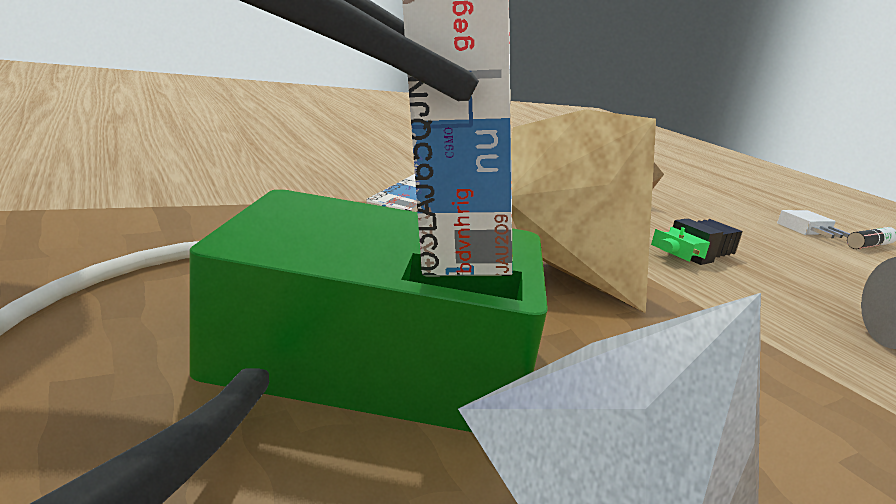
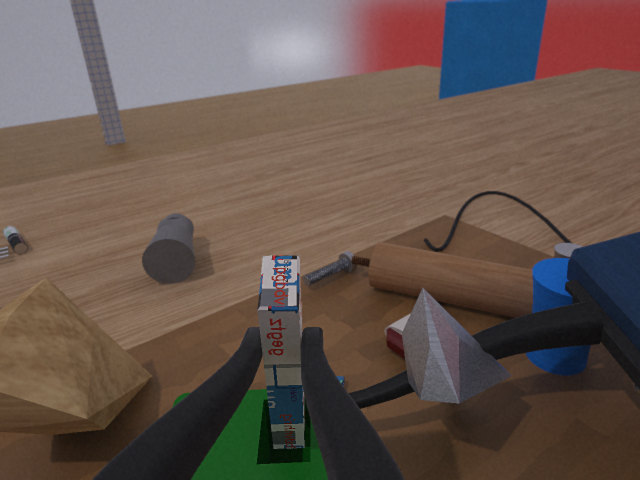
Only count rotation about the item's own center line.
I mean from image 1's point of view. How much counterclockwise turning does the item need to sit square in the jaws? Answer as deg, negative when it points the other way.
-2

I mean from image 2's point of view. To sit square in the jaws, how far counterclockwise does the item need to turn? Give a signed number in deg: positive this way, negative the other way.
-2
